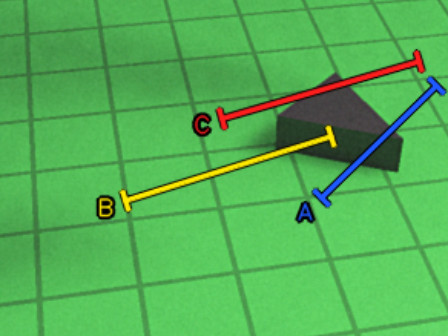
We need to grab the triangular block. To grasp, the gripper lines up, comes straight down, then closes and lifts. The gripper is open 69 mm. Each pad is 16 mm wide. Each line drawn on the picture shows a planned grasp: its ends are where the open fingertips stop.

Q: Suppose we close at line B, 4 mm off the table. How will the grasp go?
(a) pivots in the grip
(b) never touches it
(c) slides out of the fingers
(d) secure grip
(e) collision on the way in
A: e
